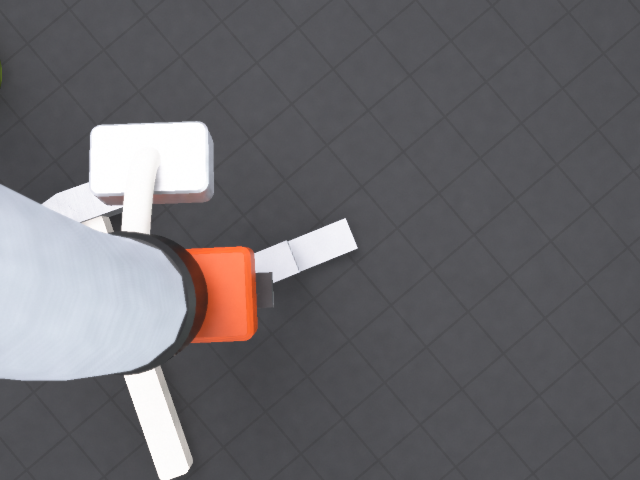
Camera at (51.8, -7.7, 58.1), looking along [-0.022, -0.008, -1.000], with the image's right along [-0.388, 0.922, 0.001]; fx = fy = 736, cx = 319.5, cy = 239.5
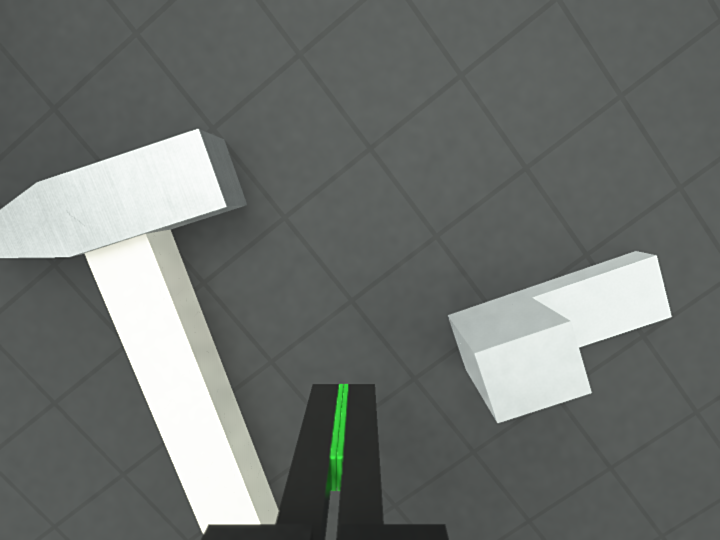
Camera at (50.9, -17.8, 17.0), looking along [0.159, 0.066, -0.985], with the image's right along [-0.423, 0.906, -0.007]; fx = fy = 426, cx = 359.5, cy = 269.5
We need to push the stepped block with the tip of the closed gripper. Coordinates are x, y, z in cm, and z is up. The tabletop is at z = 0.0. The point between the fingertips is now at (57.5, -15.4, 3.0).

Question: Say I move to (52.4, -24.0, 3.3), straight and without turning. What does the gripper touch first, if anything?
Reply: Nothing
